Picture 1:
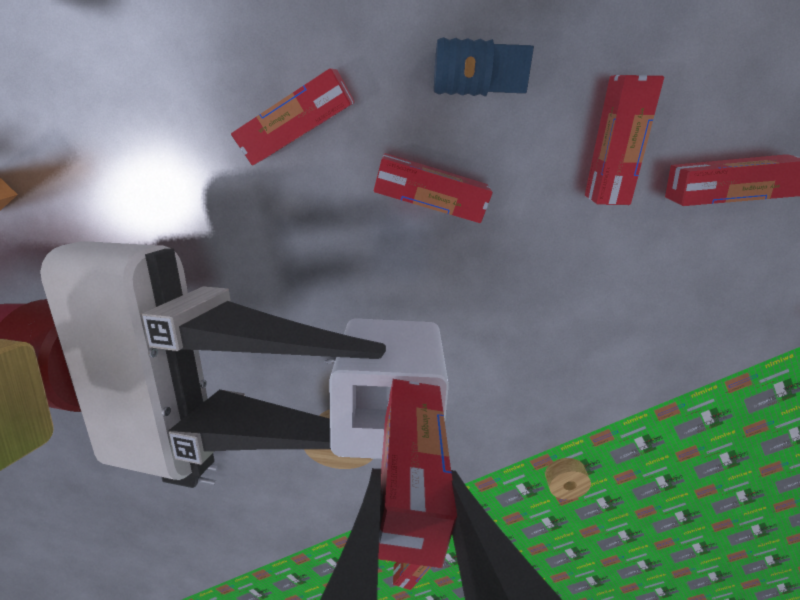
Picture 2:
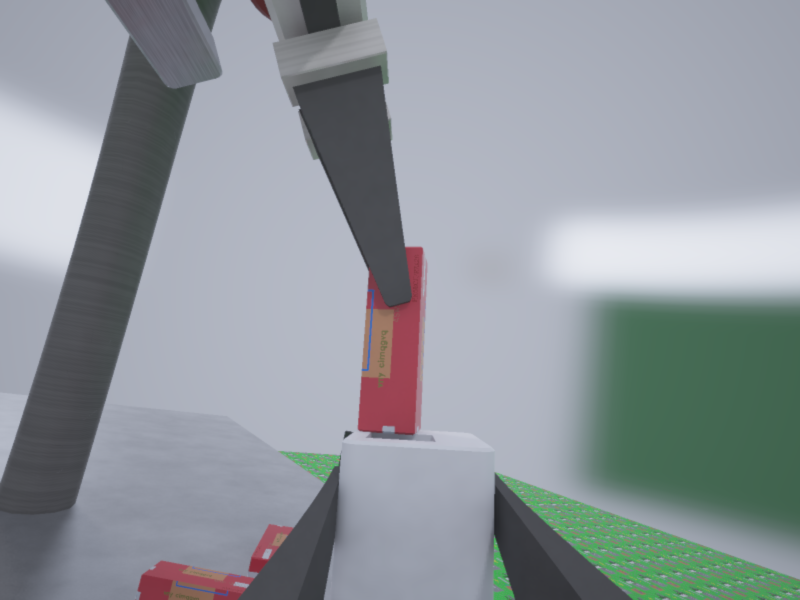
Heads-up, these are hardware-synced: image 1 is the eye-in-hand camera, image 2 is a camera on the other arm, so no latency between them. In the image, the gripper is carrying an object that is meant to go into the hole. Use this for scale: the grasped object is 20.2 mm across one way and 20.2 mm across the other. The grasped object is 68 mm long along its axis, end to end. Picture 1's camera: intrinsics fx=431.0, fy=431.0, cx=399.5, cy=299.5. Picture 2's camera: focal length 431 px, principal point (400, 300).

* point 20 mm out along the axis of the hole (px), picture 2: (404, 375)
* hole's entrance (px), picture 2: (401, 436)
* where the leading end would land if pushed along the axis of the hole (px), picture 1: (412, 401)
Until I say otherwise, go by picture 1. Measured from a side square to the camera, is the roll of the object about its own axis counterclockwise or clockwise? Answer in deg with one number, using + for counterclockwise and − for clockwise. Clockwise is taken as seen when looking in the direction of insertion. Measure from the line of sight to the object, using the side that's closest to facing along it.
-11
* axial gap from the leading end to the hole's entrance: 0 mm
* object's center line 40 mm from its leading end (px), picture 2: (396, 324)
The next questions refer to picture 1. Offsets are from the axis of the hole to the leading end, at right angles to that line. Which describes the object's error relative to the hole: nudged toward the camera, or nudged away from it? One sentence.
It's nudged toward the camera.
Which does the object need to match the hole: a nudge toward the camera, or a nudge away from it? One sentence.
It needs a nudge away from the camera.
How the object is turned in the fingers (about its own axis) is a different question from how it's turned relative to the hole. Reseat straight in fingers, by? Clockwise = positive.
-7°
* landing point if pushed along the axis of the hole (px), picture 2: (390, 431)
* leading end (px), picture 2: (390, 431)
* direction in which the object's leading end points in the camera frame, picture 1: [0.02, -0.35, 0.94]
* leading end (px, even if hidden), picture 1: (412, 401)
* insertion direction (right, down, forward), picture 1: [0.02, -0.35, 0.94]
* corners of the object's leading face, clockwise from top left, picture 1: (394, 379), (437, 386), (429, 422), (387, 416)
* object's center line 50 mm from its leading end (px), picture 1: (413, 490)
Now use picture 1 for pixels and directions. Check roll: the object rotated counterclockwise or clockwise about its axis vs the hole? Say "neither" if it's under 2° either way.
clockwise
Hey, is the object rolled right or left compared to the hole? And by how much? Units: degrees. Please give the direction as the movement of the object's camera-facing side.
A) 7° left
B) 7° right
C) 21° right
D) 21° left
B
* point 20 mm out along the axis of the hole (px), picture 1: (374, 438)
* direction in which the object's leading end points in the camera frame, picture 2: [-0.05, 0.98, -0.21]
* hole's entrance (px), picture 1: (377, 408)
